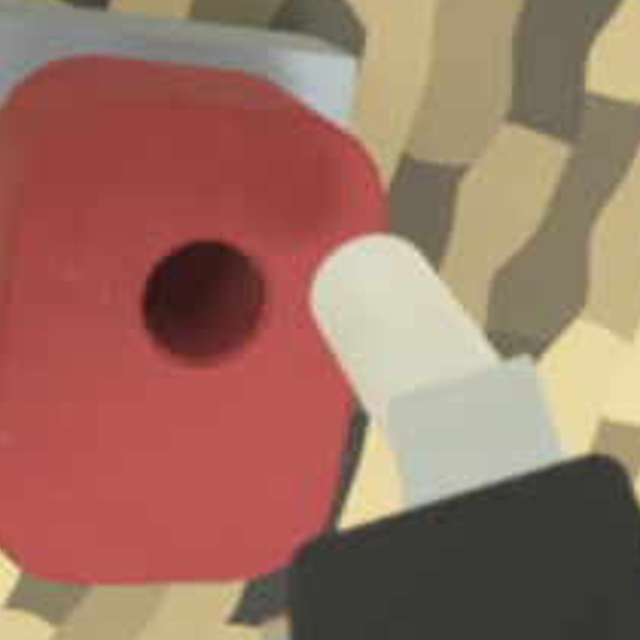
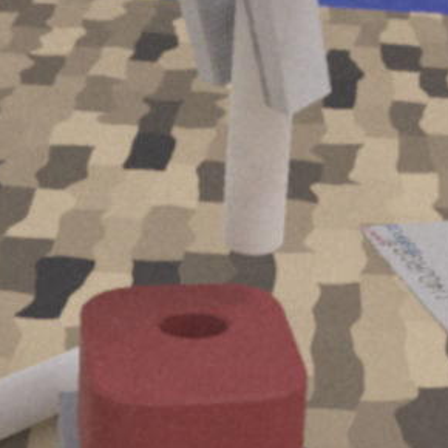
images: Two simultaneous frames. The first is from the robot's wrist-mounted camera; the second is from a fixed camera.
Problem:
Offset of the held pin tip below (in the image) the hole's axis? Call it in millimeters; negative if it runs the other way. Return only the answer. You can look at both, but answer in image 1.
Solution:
-5.4
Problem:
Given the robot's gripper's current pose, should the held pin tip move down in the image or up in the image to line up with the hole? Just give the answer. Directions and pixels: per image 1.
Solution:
Down
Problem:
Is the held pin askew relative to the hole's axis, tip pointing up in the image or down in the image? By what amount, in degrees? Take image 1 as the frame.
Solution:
Up, 9°
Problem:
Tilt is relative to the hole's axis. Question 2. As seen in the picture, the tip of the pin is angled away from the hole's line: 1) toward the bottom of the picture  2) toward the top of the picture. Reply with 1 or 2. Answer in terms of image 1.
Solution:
2
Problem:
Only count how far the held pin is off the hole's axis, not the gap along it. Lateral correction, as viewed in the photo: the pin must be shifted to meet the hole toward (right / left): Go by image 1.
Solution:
Left
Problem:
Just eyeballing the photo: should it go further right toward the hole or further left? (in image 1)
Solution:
It should go further left.
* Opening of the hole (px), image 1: (205, 303)
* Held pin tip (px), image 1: (370, 290)
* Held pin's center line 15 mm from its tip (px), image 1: (421, 368)
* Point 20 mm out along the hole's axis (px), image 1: (256, 373)
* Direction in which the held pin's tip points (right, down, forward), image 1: [-0.24, -0.47, 0.85]
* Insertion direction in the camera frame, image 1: [-0.28, -0.33, 0.90]
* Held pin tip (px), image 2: (252, 239)
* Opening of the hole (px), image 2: (193, 323)
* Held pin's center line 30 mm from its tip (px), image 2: (260, 110)
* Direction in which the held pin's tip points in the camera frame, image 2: [-0.13, 0.91, 0.40]
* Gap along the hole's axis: 15.2 mm
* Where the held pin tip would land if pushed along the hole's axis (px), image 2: (249, 307)
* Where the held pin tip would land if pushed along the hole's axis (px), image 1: (322, 245)
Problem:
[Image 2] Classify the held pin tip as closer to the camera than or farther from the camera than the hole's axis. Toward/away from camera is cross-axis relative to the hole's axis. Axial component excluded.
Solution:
Farther
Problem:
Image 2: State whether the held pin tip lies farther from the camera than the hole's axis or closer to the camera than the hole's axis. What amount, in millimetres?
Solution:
Farther, 9.0 mm
